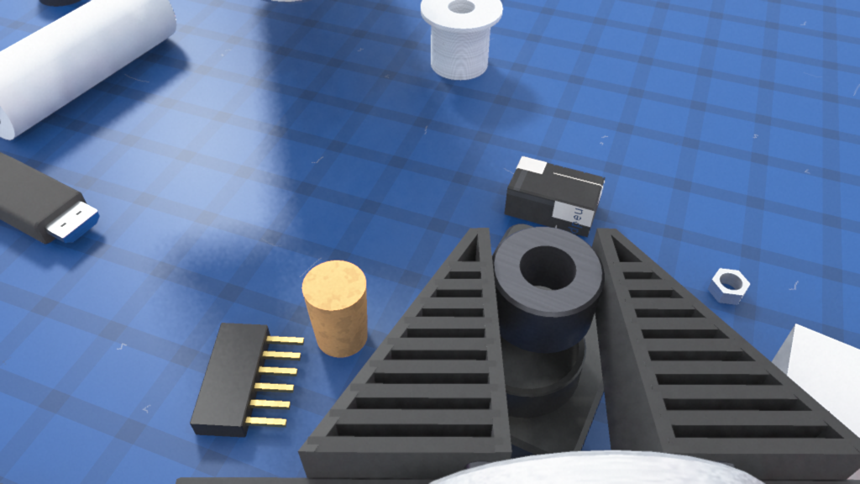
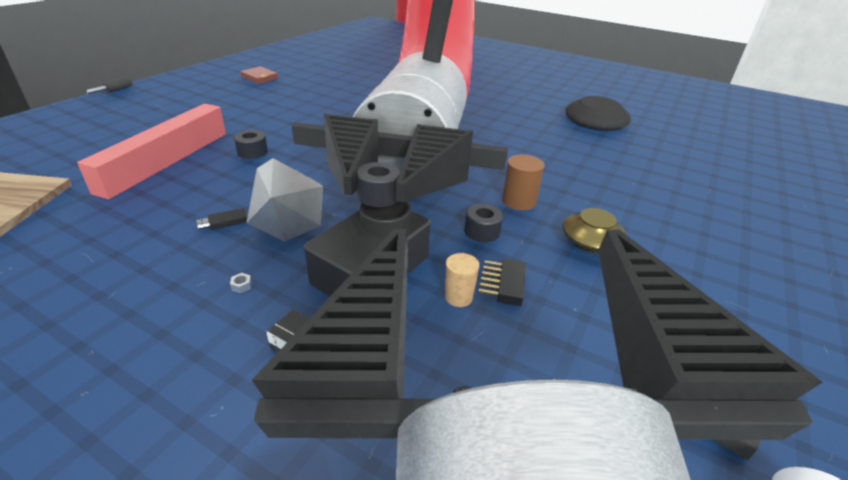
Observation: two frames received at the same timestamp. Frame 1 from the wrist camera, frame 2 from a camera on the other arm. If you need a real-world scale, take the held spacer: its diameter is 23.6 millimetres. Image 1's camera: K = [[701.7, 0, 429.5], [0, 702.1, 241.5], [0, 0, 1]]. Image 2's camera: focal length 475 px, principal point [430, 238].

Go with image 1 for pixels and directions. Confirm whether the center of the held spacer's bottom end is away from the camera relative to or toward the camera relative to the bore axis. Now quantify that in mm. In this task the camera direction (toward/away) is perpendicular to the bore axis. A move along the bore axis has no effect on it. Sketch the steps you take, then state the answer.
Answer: Image 1: bottom at [539, 307], bore at [523, 340]
Image 2: bottom at [378, 195], bore at [385, 207]
Let g be the gap along the axis, d the offset away from image 1's camera, and s the offset to the right in image 1
s ≈ 2.0 mm
In image 1 it looks 8.0 mm out along the axis: 0.57 g + 0.82 d - 0.01 s = 8.0
In image 2 it looks 6.0 mm out along the axis: 0.84 g - 0.48 d + 0.25 s = 6.0
Solving: g = 8.7 mm, d = 3.7 mm
Final answer: Away, 3.7 mm

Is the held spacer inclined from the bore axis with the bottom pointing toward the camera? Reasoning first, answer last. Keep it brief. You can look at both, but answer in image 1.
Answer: If it were straight, the held spacer would be seen about 38° from end-on
It's seen about 35° from end-on
Its back end leans 38 - 35 = 3° toward the camera, so its bottom points away from the camera
Final answer: No

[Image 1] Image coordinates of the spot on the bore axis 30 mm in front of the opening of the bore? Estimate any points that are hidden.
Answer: [539, 254]

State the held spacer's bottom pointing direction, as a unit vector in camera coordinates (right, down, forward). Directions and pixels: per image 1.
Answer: [0.00, 0.64, 0.77]

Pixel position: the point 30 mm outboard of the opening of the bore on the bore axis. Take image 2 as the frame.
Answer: [385, 158]

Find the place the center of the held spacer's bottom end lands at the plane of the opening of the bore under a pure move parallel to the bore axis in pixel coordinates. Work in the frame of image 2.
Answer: [378, 209]

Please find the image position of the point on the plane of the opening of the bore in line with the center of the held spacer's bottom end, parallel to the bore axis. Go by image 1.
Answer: [535, 329]
